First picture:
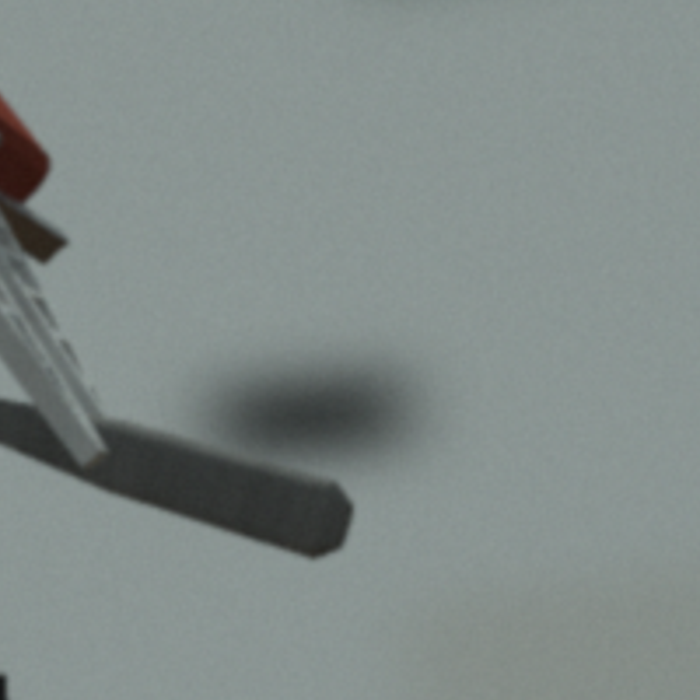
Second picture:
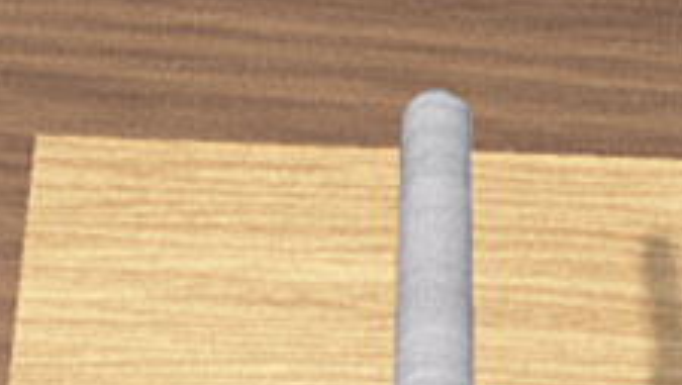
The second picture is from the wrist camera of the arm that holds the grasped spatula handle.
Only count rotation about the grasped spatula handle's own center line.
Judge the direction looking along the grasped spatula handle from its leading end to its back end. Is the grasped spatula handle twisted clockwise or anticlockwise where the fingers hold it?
anticlockwise
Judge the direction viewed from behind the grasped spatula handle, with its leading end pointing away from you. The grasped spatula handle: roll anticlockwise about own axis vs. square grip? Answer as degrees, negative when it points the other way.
-7
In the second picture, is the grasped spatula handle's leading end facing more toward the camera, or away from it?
away
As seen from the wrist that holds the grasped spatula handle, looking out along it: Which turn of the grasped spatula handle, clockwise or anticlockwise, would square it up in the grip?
anticlockwise
